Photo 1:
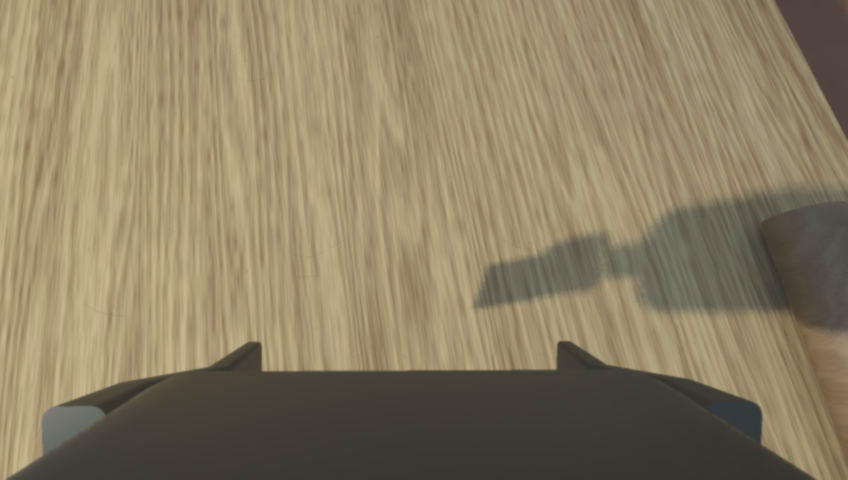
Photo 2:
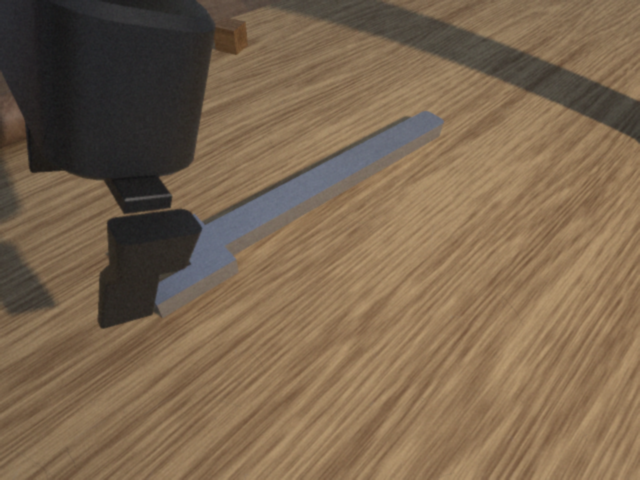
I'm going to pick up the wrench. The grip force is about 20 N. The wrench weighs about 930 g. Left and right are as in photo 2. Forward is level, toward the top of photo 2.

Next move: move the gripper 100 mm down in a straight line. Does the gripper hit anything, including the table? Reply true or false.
true
